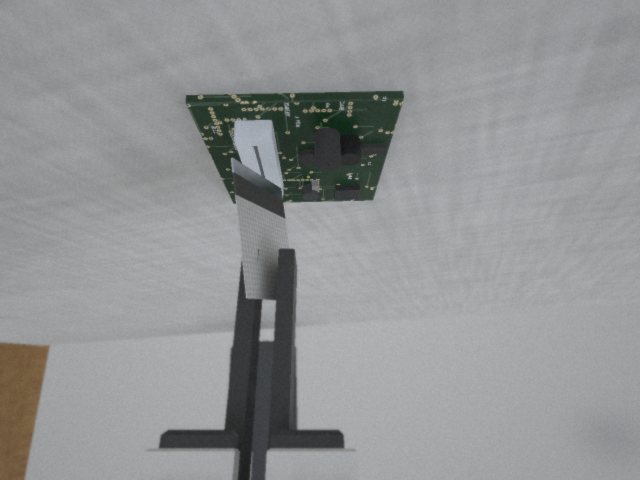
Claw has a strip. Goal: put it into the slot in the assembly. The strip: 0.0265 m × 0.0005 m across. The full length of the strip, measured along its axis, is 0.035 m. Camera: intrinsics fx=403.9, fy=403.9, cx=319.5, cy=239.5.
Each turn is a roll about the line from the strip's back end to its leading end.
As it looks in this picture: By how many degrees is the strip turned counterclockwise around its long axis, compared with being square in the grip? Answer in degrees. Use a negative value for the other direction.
22

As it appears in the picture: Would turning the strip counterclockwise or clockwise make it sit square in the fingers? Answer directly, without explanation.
Clockwise
